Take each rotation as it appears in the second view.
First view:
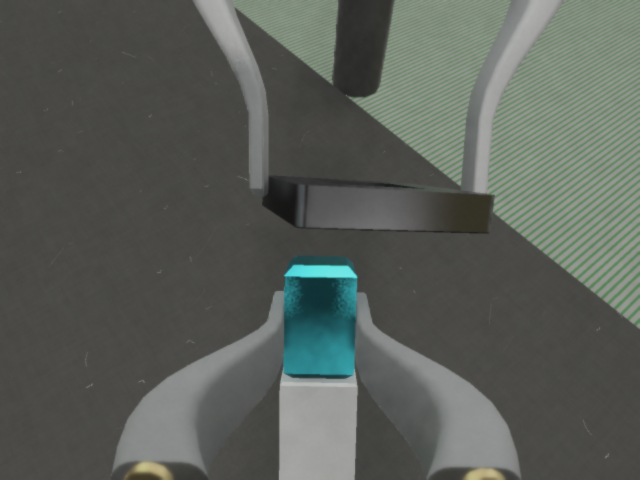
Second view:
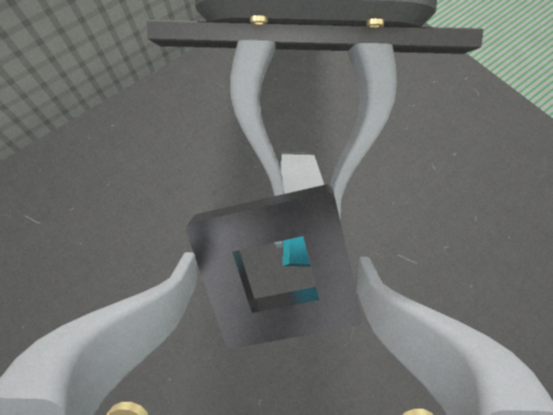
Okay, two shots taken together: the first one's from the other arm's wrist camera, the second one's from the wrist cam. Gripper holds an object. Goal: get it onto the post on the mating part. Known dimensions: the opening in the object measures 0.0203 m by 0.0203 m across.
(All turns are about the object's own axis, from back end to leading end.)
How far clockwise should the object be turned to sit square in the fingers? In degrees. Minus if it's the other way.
16
